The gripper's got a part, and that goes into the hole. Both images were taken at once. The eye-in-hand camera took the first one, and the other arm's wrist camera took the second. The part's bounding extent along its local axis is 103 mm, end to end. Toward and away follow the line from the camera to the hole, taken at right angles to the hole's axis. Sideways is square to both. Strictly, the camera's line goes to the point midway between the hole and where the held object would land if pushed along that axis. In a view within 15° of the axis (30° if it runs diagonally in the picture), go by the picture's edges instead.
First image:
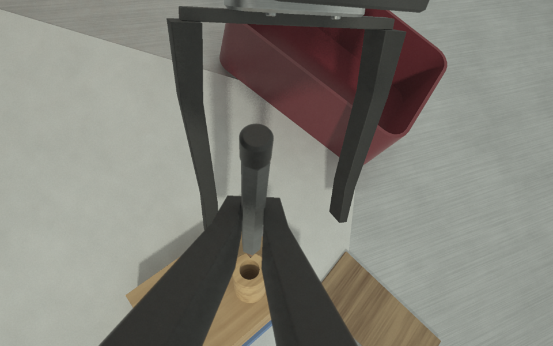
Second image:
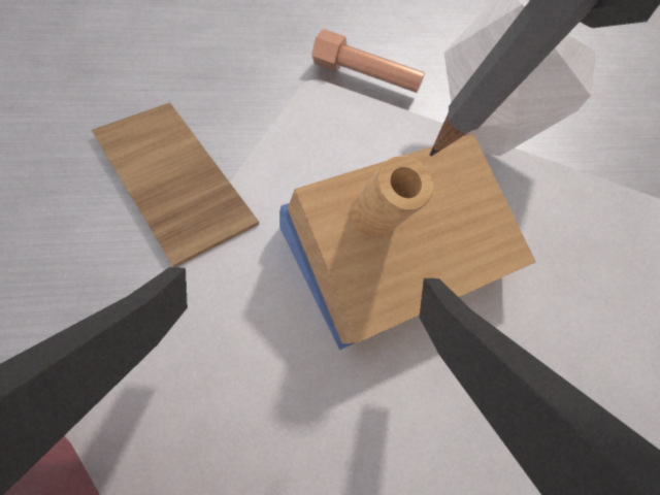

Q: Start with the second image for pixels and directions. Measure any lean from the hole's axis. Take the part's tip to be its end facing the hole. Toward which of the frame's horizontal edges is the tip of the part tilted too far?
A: Toward the bottom edge
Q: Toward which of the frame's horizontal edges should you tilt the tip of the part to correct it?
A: Toward the top edge
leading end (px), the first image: (250, 256)
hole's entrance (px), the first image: (249, 269)
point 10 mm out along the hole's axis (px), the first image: (249, 263)
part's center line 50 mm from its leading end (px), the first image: (252, 217)
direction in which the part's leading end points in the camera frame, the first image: [-0.07, 0.49, 0.87]
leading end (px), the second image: (430, 155)
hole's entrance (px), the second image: (406, 182)
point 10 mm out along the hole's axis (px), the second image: (419, 169)
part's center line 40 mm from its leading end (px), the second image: (527, 41)
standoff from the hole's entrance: 19 mm
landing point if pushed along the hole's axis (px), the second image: (404, 181)
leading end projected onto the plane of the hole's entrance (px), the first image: (250, 269)
